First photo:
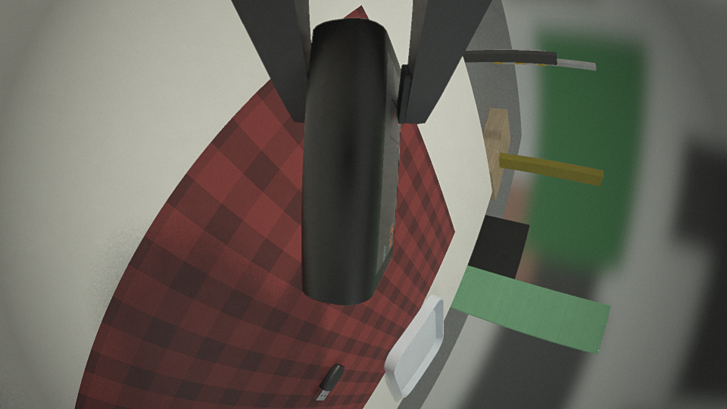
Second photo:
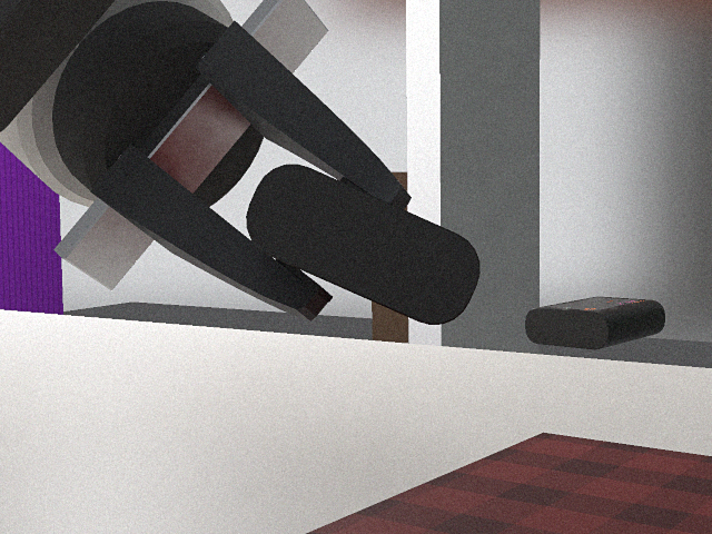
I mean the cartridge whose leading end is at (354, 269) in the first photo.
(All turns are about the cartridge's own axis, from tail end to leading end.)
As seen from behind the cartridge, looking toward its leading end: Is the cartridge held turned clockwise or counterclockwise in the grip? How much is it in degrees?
clockwise, 16°
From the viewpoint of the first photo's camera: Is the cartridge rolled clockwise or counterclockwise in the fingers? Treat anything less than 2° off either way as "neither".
clockwise
